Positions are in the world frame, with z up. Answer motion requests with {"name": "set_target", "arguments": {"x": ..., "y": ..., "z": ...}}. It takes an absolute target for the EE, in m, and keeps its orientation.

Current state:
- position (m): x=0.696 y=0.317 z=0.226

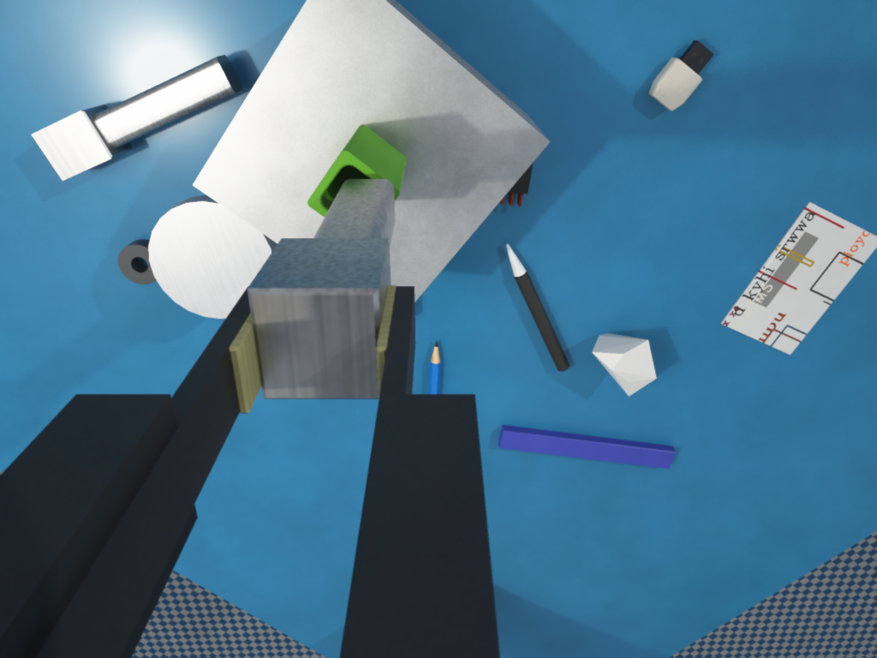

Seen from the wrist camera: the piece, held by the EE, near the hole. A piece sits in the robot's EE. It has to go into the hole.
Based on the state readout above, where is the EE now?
x=0.696 y=0.317 z=0.226
